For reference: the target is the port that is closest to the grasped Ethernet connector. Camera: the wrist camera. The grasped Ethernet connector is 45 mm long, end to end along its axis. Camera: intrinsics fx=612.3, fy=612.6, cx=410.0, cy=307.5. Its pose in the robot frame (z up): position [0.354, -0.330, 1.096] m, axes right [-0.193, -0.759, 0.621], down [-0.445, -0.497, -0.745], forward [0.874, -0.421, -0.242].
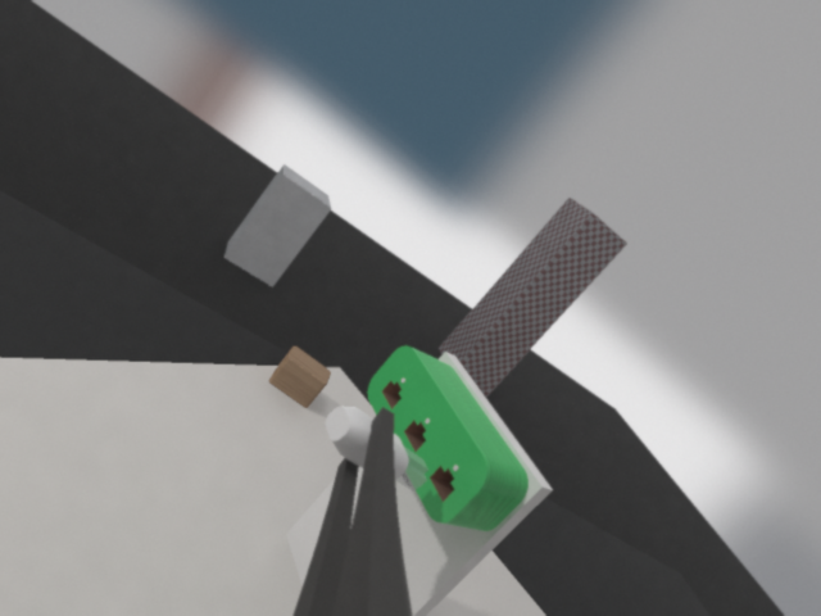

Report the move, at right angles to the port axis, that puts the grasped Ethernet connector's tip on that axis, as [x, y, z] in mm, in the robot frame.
[-1.2, -0.4, 0.0]
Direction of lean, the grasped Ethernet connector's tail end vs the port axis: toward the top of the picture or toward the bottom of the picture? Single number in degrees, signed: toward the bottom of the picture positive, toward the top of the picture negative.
-12
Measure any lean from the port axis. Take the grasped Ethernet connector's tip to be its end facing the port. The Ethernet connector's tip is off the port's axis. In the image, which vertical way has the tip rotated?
Down
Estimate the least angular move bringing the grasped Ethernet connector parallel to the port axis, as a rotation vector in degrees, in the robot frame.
[-11, -3, 5]
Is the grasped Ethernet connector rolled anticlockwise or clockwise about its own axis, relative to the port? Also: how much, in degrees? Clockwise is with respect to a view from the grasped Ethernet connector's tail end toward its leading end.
0 degrees
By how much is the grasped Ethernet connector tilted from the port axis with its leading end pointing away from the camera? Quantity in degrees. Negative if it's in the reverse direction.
3
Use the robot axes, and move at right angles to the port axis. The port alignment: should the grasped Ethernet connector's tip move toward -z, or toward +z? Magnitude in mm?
0 mm
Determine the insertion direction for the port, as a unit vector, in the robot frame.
[0.29, -0.96, 0.00]
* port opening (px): [441, 483]
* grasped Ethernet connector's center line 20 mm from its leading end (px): [382, 453]
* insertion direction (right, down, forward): [0.67, 0.35, 0.65]
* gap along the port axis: 14 mm
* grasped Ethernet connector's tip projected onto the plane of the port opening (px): [440, 480]
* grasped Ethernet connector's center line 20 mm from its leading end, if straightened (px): [376, 464]
